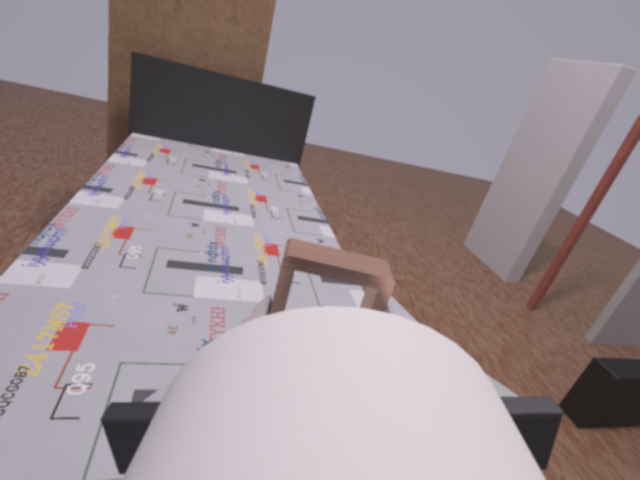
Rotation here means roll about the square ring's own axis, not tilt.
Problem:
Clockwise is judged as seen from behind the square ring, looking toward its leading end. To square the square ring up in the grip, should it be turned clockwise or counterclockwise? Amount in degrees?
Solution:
Counterclockwise, 16°

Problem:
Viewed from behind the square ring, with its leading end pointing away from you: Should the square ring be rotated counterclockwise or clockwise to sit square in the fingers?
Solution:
Counterclockwise

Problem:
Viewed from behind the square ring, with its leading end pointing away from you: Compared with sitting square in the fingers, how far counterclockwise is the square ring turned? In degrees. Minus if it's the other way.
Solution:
-16

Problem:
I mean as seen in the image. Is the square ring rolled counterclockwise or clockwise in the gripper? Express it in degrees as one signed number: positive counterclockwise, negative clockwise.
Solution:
-16
